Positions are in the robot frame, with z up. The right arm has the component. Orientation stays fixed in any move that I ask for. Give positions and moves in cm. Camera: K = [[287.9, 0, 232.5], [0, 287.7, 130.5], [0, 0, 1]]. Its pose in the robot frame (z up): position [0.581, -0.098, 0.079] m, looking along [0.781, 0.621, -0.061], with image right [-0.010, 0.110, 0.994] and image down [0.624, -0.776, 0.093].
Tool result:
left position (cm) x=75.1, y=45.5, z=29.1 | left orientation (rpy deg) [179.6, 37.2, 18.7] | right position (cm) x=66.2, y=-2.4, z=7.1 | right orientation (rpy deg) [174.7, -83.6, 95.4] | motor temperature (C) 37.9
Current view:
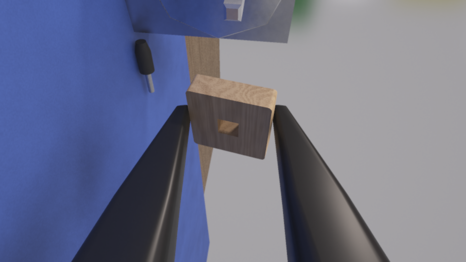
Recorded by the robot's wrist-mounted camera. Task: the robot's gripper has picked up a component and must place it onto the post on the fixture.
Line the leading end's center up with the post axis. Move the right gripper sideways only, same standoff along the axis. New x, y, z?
x=64.3, y=-2.4, z=6.6

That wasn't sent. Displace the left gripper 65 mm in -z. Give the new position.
x=75.1, y=45.5, z=22.6

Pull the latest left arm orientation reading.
[179.6, 37.2, 18.7]
